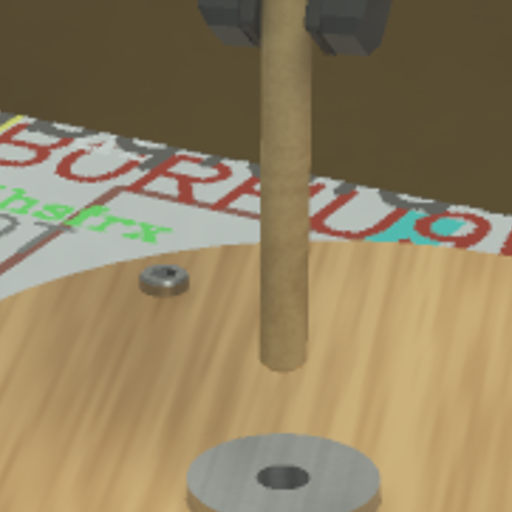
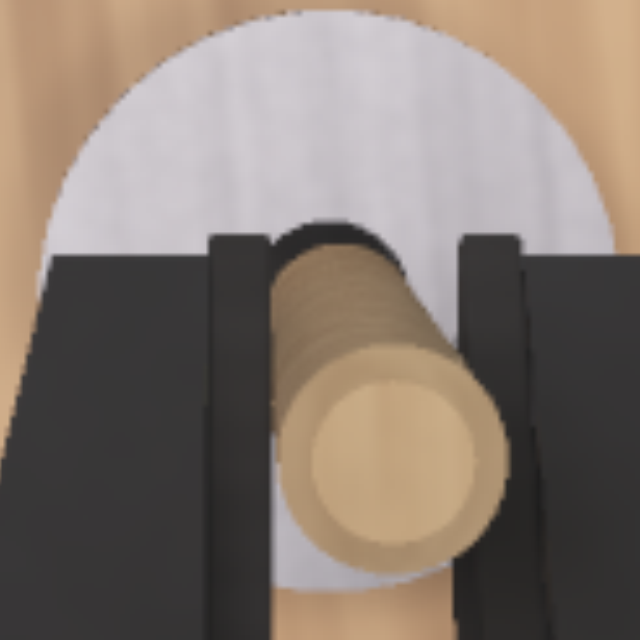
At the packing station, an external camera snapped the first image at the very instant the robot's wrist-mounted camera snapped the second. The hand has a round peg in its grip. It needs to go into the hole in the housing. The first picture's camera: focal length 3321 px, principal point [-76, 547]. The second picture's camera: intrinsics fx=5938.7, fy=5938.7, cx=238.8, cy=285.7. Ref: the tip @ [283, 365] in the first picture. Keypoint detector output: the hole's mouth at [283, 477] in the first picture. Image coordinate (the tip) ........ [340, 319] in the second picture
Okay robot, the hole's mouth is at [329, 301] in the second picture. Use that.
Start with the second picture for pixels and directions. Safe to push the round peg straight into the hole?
Yes. It's lined up and straight, so guide it straight in.
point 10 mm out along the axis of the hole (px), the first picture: [284, 376]
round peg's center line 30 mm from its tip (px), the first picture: [287, 40]
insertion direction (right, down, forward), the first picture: [0.04, 0.87, 0.49]
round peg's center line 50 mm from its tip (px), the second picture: [384, 438]
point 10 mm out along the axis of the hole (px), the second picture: [334, 317]
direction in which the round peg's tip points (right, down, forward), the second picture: [0.00, -0.04, 1.00]
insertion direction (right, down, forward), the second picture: [0.00, -0.04, 1.00]
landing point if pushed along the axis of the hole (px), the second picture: [333, 301]
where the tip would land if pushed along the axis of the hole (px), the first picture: [281, 477]
